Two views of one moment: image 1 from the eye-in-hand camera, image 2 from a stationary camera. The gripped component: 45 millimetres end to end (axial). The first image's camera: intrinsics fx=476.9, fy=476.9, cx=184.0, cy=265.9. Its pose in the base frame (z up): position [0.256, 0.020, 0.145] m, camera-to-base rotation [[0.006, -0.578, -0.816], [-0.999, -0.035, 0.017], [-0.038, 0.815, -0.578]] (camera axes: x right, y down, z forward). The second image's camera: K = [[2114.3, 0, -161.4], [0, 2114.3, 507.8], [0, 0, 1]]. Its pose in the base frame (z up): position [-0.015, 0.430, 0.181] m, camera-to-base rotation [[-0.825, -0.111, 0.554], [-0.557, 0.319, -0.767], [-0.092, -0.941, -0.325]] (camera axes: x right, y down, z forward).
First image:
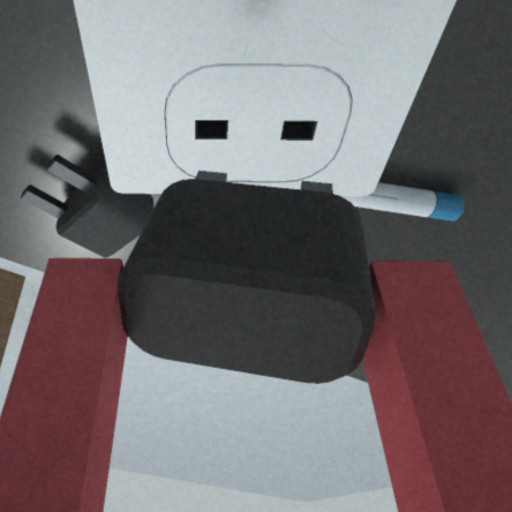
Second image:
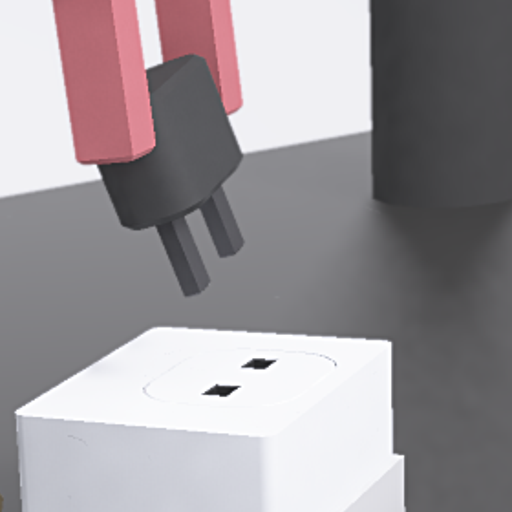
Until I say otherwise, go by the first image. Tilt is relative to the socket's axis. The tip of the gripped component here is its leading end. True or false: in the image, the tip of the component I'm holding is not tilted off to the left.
True
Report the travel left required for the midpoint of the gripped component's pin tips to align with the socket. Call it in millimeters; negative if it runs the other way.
1.0
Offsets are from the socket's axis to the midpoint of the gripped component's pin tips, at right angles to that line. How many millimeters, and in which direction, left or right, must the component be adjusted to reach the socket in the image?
1.0 mm, left
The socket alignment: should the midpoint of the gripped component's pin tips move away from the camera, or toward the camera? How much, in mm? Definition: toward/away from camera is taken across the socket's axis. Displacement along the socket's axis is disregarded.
5.0 mm away
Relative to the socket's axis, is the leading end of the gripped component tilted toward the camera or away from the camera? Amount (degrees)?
18° away
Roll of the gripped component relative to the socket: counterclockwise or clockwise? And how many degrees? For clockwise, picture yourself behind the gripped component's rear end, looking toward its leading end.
1° counterclockwise
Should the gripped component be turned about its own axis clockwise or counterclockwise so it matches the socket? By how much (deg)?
1° clockwise
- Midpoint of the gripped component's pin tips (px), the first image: (263, 184)
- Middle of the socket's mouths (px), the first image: (254, 130)
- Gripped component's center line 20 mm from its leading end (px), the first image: (253, 235)
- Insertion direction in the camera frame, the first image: [0.04, -0.82, 0.58]
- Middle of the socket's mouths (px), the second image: (240, 376)
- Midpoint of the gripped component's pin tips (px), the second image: (216, 271)
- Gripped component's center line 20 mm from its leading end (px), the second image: (182, 189)
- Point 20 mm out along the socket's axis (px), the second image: (237, 290)
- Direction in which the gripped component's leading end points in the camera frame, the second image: [0.42, 0.86, 0.29]
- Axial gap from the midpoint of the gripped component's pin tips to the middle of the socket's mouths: 24.1 mm
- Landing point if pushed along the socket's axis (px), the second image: (219, 375)
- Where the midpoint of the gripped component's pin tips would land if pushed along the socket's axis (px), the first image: (257, 113)
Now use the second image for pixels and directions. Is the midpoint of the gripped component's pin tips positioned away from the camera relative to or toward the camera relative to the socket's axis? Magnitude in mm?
2.1 mm away
